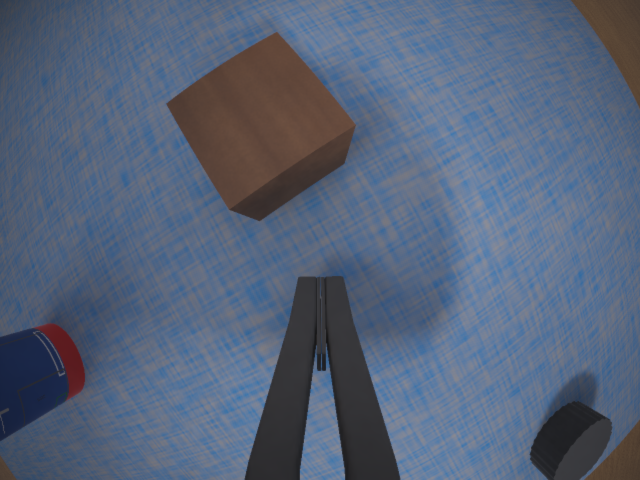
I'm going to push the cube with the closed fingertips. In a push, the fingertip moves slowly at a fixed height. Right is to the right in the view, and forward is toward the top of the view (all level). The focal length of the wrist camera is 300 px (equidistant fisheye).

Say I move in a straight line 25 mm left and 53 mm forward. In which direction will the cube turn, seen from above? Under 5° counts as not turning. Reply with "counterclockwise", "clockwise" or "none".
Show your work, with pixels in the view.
The push goes from (320, 287) to (257, 150).
In the view, it goes mostly up.
The center of mass is at (265, 134). Projected to the push's height, it's at (269, 142).
The push's line passes left of the center of mass.
Pushing up, left of the center of mass, turns it clockwise.
Answer: clockwise
